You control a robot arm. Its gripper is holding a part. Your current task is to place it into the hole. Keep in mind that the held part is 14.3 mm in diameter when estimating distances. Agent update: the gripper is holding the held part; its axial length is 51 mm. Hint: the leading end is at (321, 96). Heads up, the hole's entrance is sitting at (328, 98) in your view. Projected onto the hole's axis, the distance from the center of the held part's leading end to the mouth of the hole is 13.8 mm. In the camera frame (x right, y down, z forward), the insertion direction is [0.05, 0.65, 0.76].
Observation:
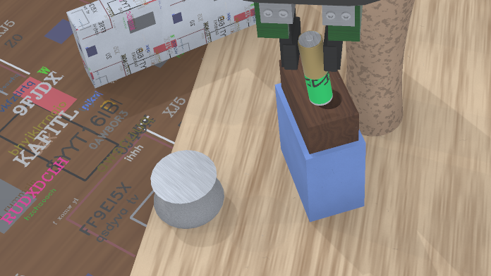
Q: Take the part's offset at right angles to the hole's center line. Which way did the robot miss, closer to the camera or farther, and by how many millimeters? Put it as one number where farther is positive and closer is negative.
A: -10.5 mm
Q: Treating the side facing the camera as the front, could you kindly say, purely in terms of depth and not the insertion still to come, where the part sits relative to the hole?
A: In front of it
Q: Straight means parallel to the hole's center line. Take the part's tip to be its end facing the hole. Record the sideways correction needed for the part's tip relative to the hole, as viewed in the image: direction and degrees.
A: Left, 6°
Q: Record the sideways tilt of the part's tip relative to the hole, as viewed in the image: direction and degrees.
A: Right, 6°
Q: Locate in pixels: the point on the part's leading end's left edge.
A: (309, 98)
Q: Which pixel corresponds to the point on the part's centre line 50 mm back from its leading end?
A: (309, 39)
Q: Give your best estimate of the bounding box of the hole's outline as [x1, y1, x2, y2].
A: [315, 88, 341, 108]
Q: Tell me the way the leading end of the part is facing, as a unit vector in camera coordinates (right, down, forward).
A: [0.15, 0.64, 0.75]
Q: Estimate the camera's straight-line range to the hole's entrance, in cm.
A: 54.8 cm
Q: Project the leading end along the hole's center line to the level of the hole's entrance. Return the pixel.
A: (321, 111)
